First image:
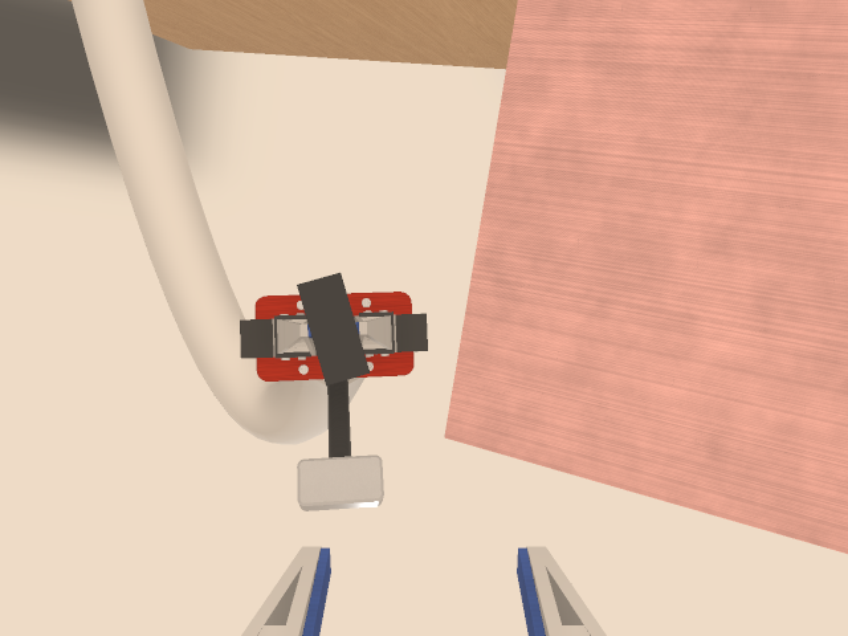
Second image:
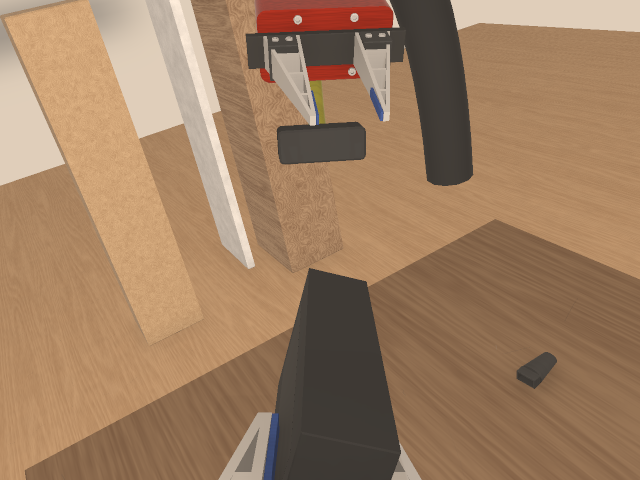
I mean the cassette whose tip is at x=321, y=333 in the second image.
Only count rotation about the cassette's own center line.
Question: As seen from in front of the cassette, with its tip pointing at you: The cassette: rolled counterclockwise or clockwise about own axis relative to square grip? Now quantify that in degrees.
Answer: counterclockwise, 14.2°
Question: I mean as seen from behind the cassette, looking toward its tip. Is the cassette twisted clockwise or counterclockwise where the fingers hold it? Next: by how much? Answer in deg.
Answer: clockwise, 14.2°
